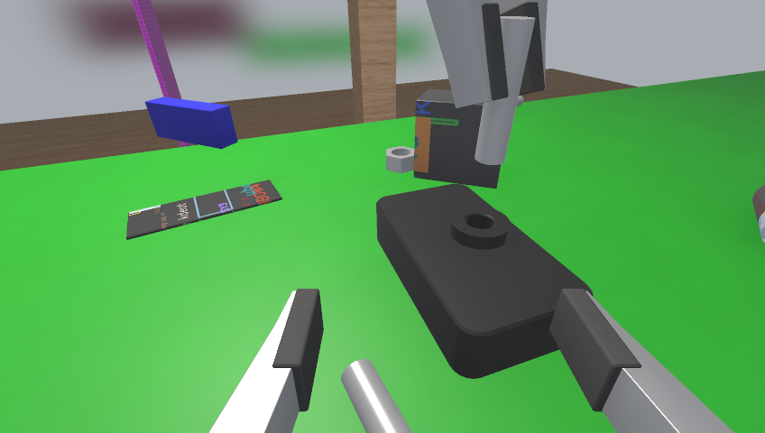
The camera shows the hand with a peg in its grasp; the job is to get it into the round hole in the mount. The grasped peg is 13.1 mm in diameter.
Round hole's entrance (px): [480, 220]
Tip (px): [489, 158]
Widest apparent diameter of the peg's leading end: 30 px
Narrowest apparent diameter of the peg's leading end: 12 px
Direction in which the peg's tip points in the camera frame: [-0.01, 0.83, 0.55]
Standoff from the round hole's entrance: 33 mm
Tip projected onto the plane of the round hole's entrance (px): [480, 220]
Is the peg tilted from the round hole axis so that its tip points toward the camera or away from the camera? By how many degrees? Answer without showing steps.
Away, 1°
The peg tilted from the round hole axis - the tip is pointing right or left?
Left
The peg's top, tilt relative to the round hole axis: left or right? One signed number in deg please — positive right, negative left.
+2
